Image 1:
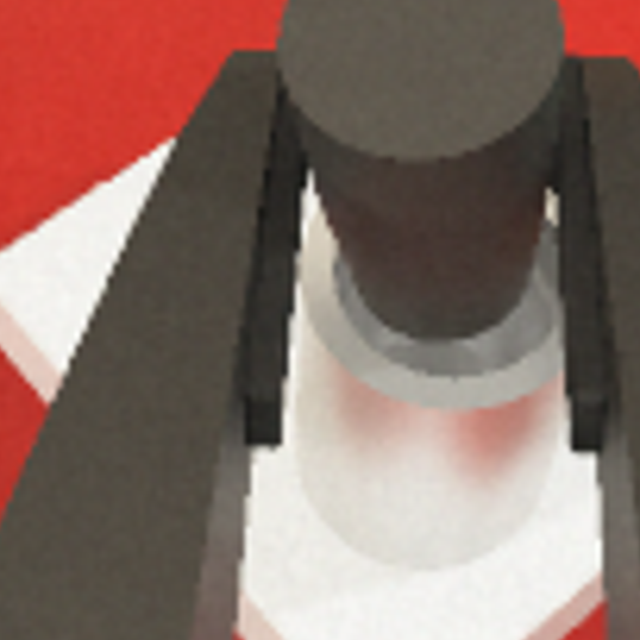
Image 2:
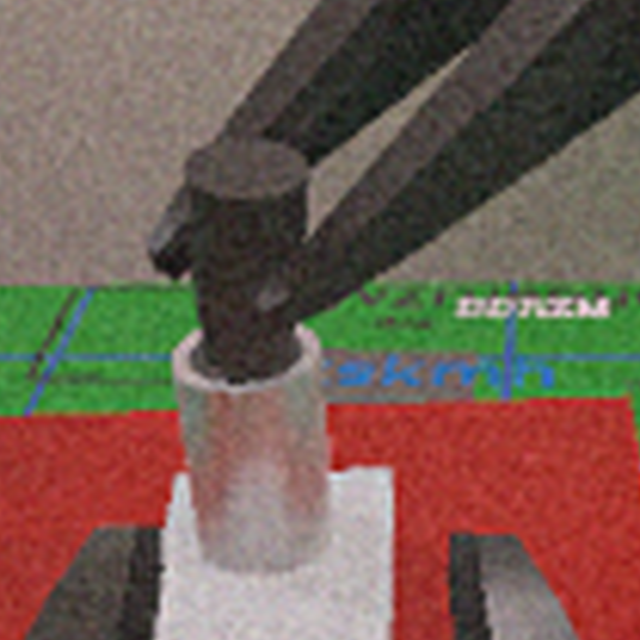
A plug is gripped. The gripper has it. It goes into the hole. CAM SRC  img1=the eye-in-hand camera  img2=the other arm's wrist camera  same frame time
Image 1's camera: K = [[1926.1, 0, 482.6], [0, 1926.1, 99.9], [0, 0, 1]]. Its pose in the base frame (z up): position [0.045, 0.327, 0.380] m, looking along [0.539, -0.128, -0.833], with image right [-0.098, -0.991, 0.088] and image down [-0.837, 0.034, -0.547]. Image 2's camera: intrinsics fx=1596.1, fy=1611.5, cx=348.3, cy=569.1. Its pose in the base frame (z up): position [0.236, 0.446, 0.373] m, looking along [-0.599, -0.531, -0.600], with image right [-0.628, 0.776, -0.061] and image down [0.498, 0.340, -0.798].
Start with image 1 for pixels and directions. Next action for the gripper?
Tilt the plug's upper end 6° right and 2° farther from the camera, pivoting on its tip. Move the plug 0.7 mm right. Then push it straight in.

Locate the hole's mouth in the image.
(451, 269)

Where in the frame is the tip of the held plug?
(442, 259)

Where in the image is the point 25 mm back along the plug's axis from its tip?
(421, 45)

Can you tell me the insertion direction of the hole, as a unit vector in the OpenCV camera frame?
[-0.09, 0.55, 0.83]

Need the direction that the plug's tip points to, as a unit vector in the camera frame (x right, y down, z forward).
[0.03, 0.53, 0.85]

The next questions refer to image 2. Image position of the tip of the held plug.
(247, 350)

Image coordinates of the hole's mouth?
(246, 354)

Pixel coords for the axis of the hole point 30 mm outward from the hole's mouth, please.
(221, 134)

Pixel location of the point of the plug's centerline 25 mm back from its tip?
(246, 174)

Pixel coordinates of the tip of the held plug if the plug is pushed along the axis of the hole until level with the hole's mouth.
(248, 356)

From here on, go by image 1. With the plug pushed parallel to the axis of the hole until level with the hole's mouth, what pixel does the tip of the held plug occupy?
(441, 266)
